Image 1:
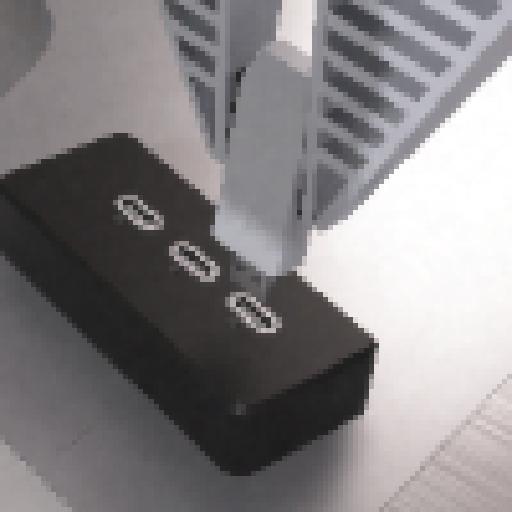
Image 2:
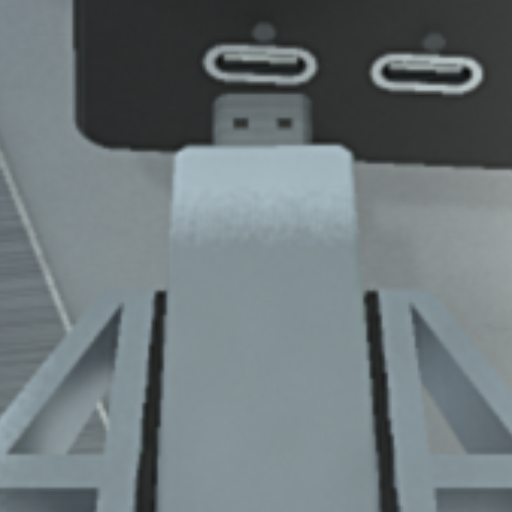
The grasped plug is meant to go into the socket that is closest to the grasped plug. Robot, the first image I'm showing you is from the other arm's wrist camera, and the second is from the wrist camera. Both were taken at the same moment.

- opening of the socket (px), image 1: [253, 313]
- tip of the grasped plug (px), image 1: [250, 288]
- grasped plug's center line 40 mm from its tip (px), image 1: [294, 64]
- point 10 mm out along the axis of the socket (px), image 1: [260, 264]
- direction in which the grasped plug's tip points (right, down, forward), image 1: [-0.17, 0.85, 0.51]
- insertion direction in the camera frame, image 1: [-0.11, 0.81, 0.57]
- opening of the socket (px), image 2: [260, 64]
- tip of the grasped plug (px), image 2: [262, 101]
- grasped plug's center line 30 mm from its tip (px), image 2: [267, 463]
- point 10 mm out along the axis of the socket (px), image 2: [260, 149]
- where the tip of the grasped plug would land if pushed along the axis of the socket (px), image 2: [262, 52]
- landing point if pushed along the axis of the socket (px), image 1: [246, 316]
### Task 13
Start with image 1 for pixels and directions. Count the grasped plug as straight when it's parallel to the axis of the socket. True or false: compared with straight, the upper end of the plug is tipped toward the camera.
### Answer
False
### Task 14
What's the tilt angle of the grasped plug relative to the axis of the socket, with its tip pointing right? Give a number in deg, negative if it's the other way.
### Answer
-3
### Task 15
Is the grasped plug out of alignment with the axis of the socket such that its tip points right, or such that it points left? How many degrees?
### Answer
left, 3°
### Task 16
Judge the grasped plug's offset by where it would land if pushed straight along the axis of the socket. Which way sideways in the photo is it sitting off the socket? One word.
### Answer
left
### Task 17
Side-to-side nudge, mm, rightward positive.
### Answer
1 mm
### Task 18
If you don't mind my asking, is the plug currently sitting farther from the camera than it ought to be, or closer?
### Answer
closer
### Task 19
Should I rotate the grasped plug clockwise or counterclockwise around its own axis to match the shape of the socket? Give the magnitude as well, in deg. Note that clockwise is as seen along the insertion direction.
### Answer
clockwise, 4°
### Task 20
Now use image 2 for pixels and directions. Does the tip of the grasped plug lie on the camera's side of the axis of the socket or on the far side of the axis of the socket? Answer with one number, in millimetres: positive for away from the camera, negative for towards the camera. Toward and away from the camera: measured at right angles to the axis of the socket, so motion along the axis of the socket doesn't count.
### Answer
-1
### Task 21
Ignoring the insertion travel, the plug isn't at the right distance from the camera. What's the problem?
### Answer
It's too close to the camera.
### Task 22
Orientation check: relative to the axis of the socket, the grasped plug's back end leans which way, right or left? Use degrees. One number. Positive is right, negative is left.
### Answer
+1
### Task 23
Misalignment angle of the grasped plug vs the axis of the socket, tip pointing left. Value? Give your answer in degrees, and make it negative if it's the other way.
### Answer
+1
